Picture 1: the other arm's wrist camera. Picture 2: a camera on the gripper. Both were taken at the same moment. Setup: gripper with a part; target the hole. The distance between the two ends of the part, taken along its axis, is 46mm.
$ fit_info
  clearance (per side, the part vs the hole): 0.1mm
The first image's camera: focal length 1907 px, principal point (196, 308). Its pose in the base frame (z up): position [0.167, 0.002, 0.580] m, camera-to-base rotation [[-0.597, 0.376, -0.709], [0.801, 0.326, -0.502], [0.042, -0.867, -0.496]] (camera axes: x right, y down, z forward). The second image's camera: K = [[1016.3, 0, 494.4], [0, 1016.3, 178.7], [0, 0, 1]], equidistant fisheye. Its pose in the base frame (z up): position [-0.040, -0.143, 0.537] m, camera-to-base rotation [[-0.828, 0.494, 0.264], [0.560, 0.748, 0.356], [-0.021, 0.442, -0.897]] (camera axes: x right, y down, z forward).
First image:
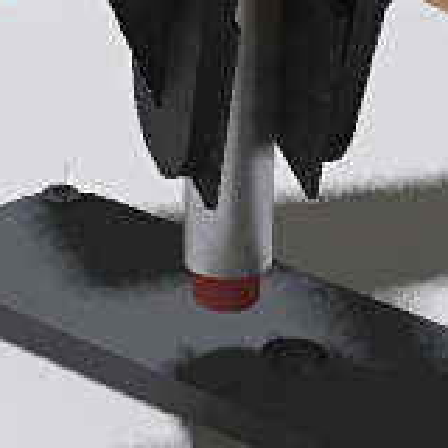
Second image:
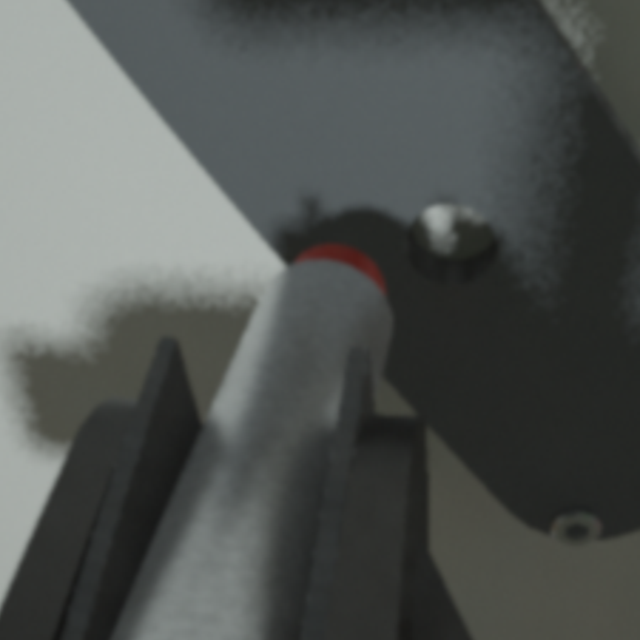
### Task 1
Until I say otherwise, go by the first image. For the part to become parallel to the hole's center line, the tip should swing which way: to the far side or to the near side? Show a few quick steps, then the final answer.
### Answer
If it were straight, the part would be seen about 61° from end-on
It's seen about 62° from end-on
Its rear end leans 62 - 61 = 1° to the far side, so its tip points to the near side
Answer: Far side
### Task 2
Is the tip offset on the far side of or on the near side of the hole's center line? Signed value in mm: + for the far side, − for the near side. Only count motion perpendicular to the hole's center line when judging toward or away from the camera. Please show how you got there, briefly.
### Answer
The first image: tip at (226, 297), hole at (293, 353)
The second image: tip at (337, 285), hole at (451, 245)
Let g be the gap along the axis, d the offset away from the first image's camera, and s the offset to the right in the first image
s ≈ -8.8 mm
In the first image it looks 6.3 mm out along the axis: 0.86 g + 0.51 d + 0.01 s = 6.3
In the second image it looks 4.5 mm out along the axis: 0.5 g - 0.83 d + 0.24 s = 4.5
Solving: g = 9.0 mm, d = -2.6 mm
Answer: -2.6
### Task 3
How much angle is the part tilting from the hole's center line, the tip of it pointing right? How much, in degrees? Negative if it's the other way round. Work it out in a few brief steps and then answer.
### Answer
Tip at (226, 297)
20 mm back along its center line: (229, 147)
If it were straight, that would be at (234, 149)
The difference has a component of 5.1 px left
At about 8.48 px/mm, that's 5.1 / 8.48 = 0.6 mm
Its rear end leans asin(0.6 / 20) = 2° that way, so its tip points right
Answer: 2
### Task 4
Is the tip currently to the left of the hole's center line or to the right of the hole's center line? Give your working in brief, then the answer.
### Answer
Tip at (226, 297), hole at (293, 353)
Gap along the axis ≈ 8.9 mm
Pushed straight in, it lands at (222, 359)
Its miss has a component of 70.4 px left
Scale that way ≈ 7.96 px/mm
Offset = 70.4 / 7.96 = 8.8 mm
Answer: Left
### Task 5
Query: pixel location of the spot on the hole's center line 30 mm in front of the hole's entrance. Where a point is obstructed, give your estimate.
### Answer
(310, 137)
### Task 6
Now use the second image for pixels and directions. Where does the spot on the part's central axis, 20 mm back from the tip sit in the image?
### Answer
(287, 431)
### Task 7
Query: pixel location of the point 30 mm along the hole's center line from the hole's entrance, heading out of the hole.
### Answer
(425, 466)
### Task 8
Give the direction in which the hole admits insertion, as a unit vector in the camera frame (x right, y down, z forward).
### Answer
[0.02, -0.44, 0.90]
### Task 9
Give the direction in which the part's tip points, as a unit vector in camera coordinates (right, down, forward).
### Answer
[0.04, -0.41, 0.91]
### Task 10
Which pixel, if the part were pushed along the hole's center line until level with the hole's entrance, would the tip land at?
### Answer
(352, 234)
